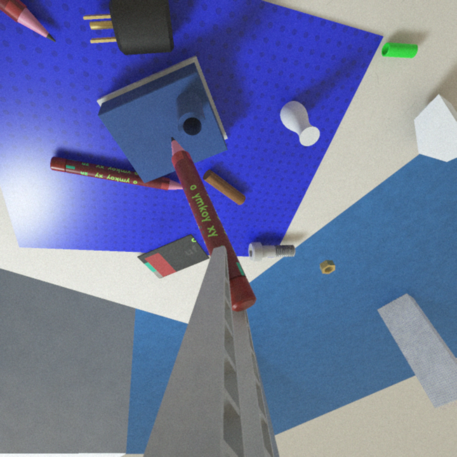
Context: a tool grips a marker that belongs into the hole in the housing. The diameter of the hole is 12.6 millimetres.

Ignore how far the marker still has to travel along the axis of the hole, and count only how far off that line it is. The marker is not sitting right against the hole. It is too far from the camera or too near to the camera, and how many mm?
Too far from the camera, by 5.0 mm.
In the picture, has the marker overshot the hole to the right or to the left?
It has overshot to the left.
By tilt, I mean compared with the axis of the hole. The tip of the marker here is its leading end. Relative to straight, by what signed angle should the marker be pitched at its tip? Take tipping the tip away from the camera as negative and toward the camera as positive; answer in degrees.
-11°
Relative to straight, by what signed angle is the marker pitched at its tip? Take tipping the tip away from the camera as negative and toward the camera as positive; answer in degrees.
+11°
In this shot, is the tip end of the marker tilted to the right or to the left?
It's tilted to the left.
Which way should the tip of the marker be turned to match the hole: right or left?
Right
